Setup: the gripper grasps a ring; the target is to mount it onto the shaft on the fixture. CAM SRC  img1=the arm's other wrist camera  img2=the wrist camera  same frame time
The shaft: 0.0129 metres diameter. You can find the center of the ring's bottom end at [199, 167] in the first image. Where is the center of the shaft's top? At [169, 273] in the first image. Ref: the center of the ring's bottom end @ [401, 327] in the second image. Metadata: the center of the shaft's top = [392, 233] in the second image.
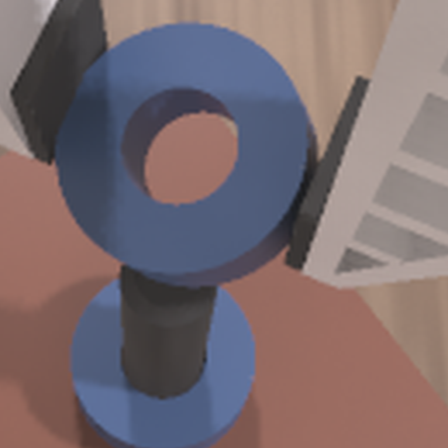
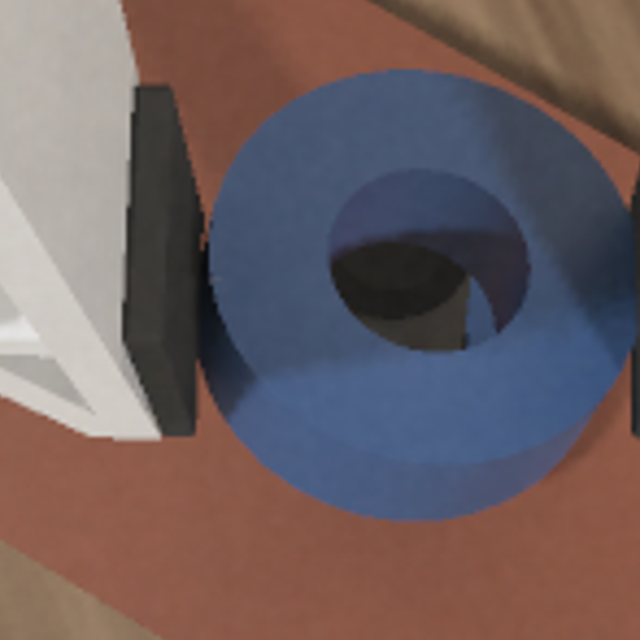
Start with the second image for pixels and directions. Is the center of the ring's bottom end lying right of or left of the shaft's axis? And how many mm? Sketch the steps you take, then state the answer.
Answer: Bottom at [401, 327], shaft at [392, 233]
Gap along the axis ≈ 13.0 mm
Pushed straight on, it lands at [401, 361]
Its miss has a component of 9.8 px right
Scale that way ≈ 12.97 px/mm
Offset = 9.8 / 12.97 = 0.8 mm
=> Right, 0.8 mm
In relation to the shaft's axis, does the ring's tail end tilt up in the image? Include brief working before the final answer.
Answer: Bottom at [401, 327]
10 mm back along its center line: [426, 266]
If it were straight, that would be at [400, 297]
The difference has a component of 33.0 px up in the image
At about 14.46 px/mm, that's 33.0 / 14.46 = 2.3 mm
Its tail end leans asin(2.3 / 10) = 13° that way, so its bottom points down in the image
=> Yes
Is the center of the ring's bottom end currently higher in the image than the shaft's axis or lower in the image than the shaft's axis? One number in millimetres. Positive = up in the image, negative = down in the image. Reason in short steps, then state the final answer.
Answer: Bottom at [401, 327], shaft at [392, 233]
Gap along the axis ≈ 13.0 mm
Pushed straight on, it lands at [401, 361]
Its miss has a component of 128.1 px down in the image
Scale that way ≈ 12.58 px/mm
Offset = 128.1 / 12.58 = 10.2 mm
=> -10.2
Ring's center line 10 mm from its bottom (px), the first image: [181, 147]
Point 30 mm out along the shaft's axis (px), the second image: [388, 122]
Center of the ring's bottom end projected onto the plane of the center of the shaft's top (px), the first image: [195, 203]
